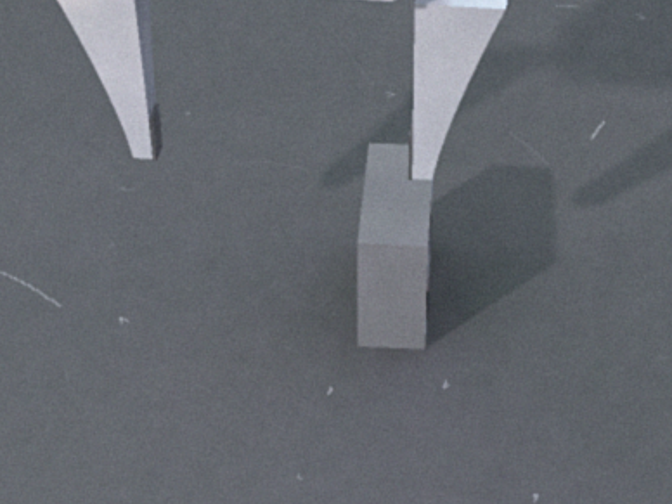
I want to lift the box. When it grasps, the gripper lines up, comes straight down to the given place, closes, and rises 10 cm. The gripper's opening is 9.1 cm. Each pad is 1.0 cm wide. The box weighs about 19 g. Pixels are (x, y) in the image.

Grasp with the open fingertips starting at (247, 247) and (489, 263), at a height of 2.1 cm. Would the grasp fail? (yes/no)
no
